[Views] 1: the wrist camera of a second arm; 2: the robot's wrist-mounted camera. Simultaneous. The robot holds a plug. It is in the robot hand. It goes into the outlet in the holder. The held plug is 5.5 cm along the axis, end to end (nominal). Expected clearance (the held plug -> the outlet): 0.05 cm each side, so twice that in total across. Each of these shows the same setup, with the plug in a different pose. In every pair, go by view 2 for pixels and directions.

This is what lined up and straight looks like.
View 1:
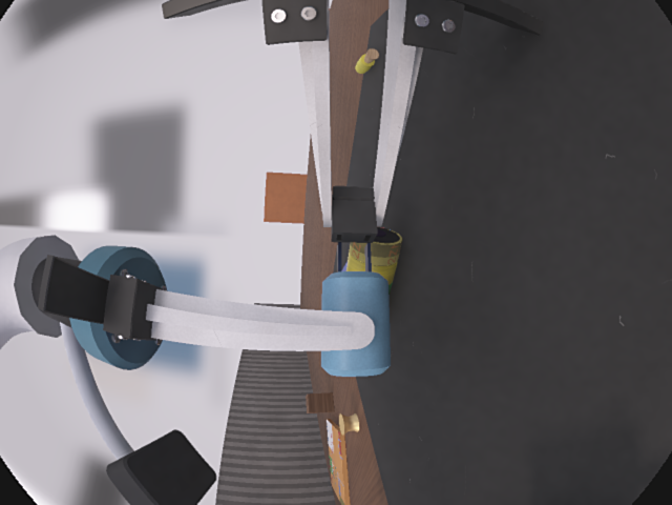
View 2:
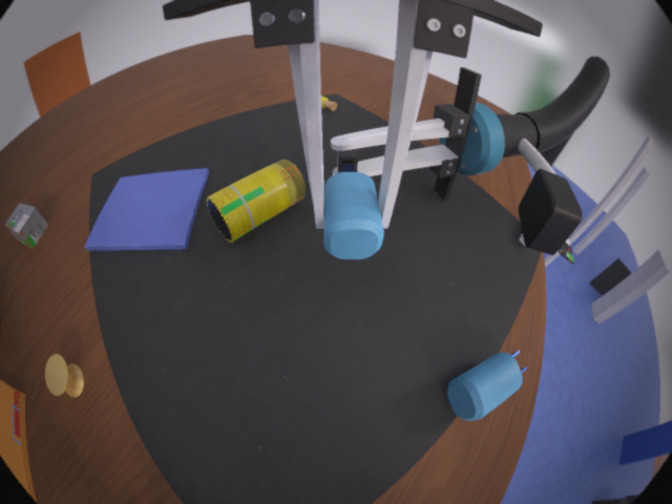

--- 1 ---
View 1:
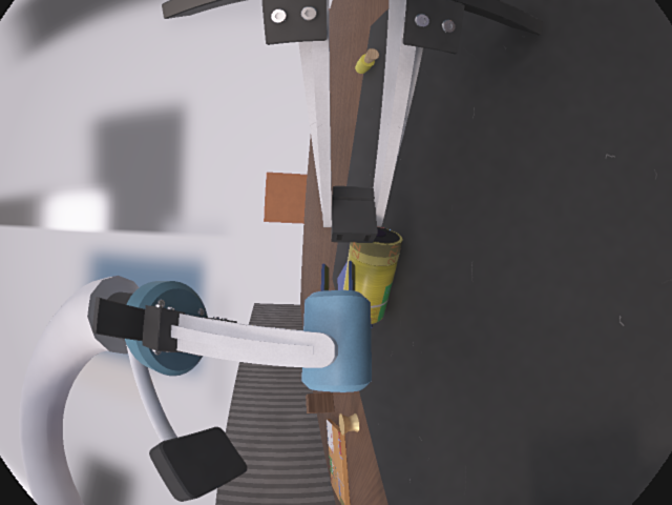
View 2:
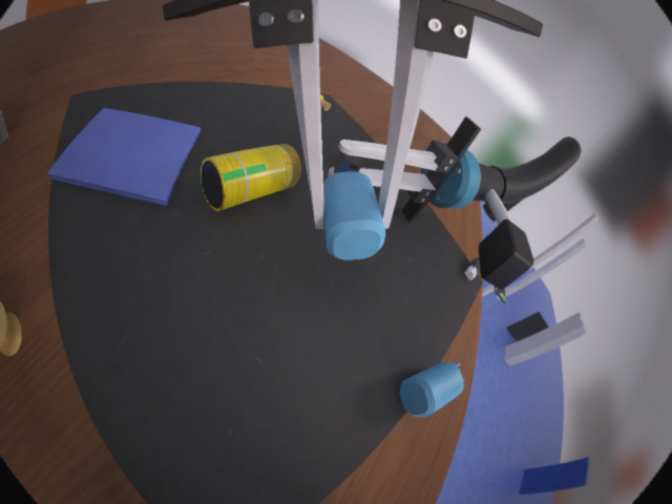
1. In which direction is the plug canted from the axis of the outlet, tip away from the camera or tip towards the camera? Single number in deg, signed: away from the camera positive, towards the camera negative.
-1
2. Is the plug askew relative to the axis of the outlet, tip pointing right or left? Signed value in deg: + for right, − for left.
-4
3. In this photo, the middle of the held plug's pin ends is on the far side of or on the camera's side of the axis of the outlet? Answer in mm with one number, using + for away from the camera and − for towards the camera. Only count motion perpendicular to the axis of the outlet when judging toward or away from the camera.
-8.5
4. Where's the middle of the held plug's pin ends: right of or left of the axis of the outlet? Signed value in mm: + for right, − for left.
-2.9
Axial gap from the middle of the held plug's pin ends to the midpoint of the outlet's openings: 10.5 mm

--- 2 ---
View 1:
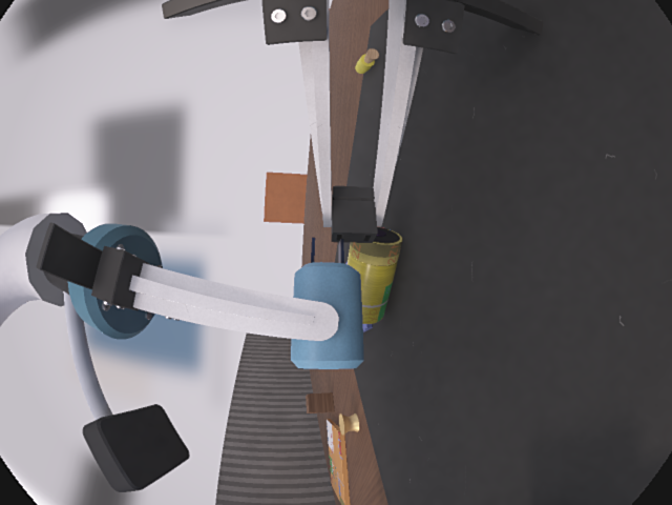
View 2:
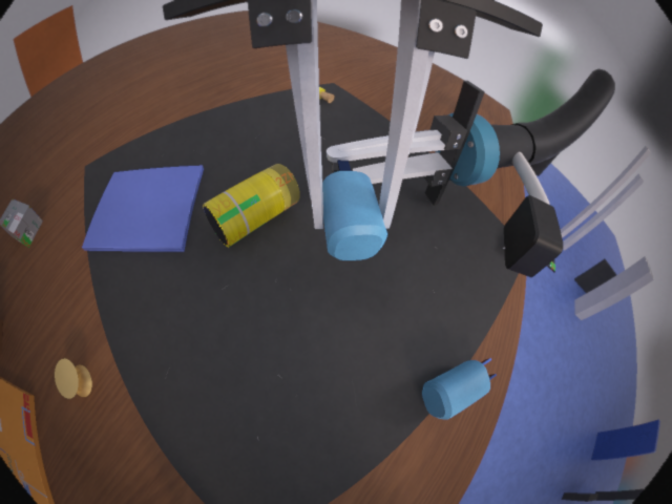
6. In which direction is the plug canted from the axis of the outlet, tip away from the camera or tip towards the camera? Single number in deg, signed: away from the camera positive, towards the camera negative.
-1
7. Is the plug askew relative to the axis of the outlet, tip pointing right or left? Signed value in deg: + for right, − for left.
-7
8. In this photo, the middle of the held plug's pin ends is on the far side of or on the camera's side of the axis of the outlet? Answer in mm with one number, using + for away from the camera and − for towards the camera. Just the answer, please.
-11.9
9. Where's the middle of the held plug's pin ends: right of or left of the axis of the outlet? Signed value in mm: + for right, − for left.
-0.3
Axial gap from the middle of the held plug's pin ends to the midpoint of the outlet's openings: 1.1 mm

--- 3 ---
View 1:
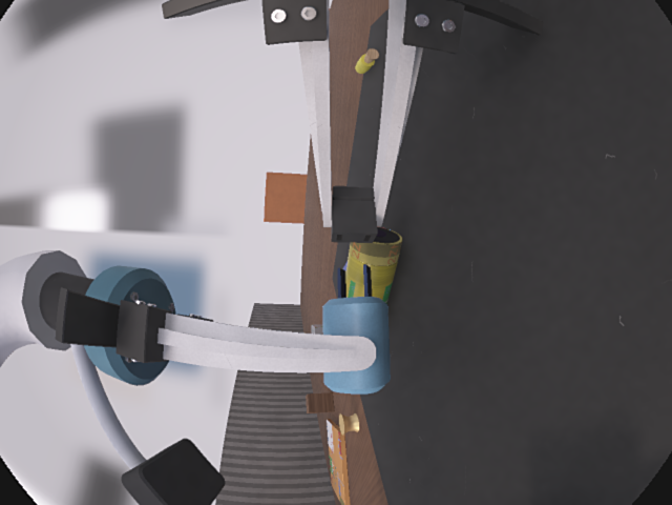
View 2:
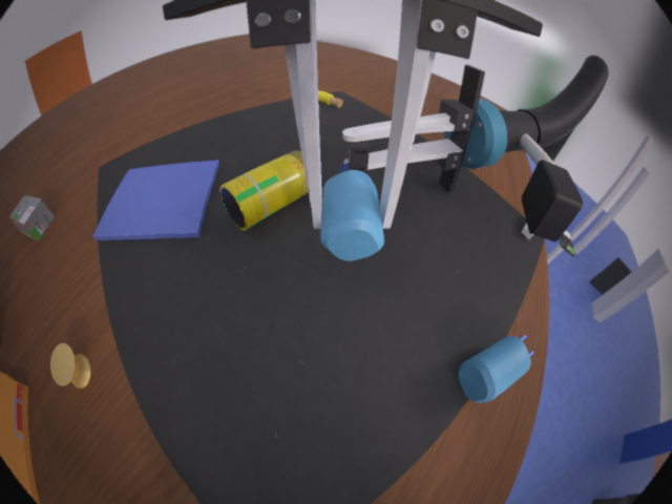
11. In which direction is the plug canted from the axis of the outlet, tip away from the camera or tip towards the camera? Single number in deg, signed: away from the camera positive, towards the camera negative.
-1
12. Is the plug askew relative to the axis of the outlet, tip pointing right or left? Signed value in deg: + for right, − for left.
2
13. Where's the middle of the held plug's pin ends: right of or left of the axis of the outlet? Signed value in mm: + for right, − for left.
-6.9
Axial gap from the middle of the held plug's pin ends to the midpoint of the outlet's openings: 11.8 mm

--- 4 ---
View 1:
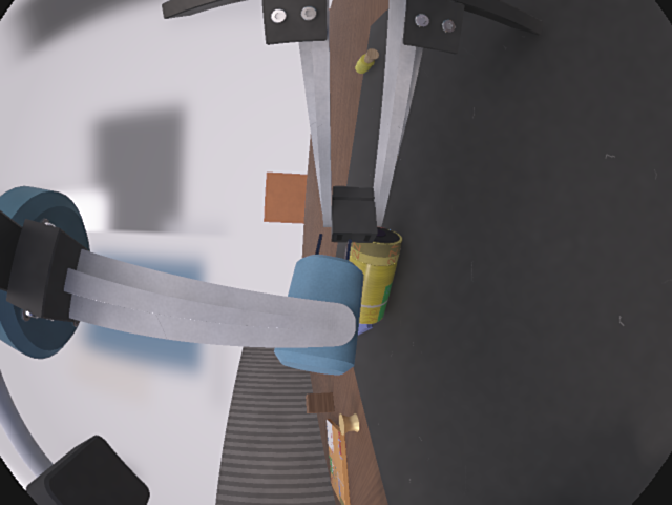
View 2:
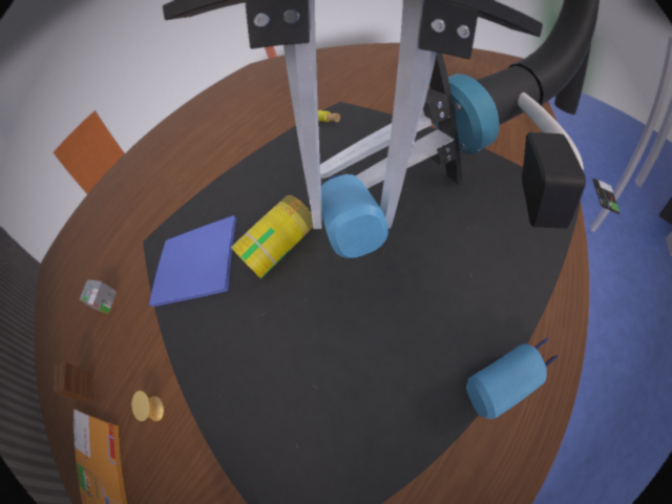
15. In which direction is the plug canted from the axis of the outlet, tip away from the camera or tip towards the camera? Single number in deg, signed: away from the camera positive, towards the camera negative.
13
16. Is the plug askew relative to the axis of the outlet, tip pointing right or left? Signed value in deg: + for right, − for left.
-10
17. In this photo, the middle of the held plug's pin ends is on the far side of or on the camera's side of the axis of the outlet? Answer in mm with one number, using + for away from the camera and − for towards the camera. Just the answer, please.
-8.6
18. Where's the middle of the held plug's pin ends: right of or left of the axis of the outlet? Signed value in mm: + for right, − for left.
-1.1
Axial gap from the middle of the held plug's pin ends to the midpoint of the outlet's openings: 1.9 mm

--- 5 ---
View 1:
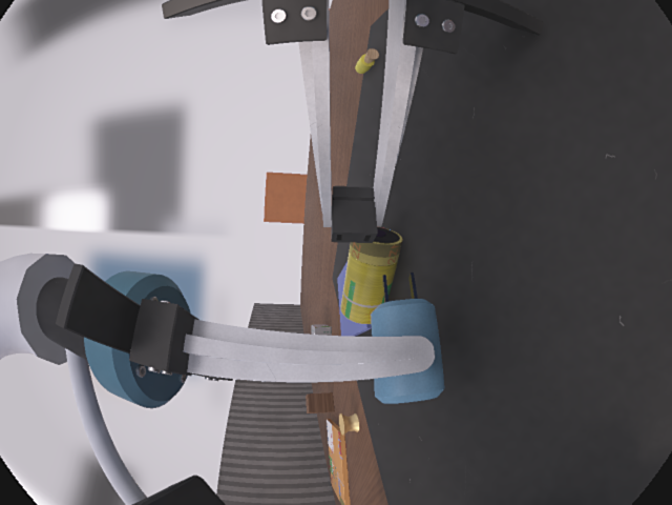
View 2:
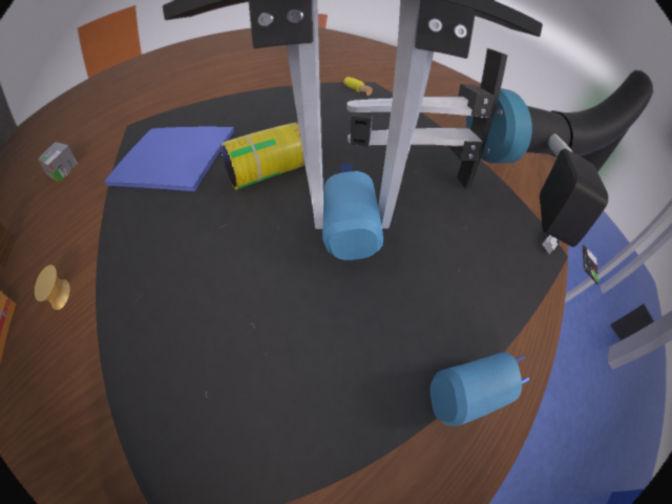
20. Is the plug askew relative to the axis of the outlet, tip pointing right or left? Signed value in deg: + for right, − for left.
-11
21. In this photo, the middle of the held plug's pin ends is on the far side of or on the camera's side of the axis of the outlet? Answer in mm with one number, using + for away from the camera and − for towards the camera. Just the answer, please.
21.3
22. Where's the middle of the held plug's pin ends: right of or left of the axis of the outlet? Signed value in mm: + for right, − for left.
-0.8
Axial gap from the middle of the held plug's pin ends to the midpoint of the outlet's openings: 16.6 mm
